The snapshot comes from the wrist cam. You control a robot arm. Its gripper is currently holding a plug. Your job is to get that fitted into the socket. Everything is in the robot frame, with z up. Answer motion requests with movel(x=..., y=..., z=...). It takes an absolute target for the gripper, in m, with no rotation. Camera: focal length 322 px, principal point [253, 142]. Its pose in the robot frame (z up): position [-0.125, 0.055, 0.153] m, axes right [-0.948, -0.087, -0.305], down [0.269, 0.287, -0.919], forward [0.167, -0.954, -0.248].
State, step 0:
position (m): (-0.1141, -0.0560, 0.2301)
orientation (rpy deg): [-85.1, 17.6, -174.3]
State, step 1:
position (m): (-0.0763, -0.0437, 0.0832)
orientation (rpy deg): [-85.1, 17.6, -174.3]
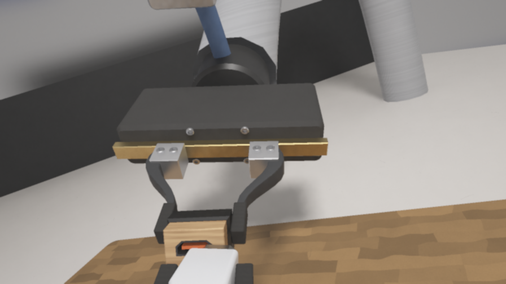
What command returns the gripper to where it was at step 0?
movel(x=-0.1141, y=-0.0560, z=0.2301)

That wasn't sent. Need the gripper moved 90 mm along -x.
movel(x=-0.1663, y=-0.0437, z=0.0832)
